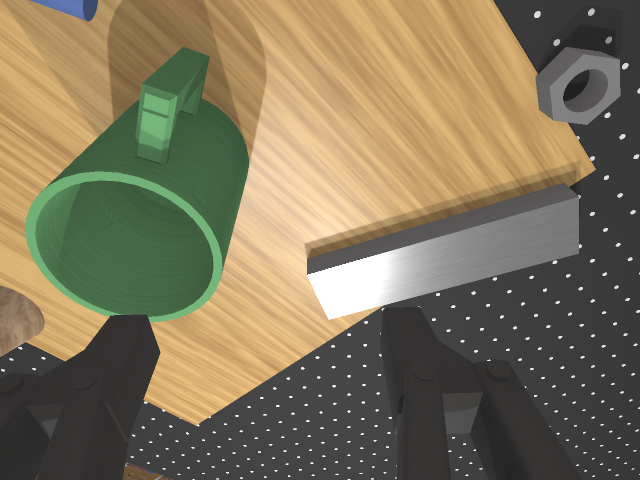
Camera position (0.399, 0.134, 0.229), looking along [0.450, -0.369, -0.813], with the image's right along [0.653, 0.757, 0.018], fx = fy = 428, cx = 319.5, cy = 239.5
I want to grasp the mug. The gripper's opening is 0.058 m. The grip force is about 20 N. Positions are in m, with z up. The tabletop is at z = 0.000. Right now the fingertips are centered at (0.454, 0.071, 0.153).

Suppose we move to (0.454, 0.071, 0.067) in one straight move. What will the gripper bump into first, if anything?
The mug

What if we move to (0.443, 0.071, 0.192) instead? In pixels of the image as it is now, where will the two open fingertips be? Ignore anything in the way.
(32, 476) and (374, 467)

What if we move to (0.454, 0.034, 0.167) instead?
(51, 441) and (275, 435)

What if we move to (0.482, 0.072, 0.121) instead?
(252, 303) and (420, 298)

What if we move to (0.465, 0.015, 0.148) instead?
(81, 420) and (260, 415)

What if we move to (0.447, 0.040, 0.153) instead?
(64, 372) and (275, 366)

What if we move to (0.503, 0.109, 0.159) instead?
(393, 382) and (614, 375)

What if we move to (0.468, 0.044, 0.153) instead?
(137, 402) and (334, 396)

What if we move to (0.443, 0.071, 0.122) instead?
(155, 239) and (346, 234)
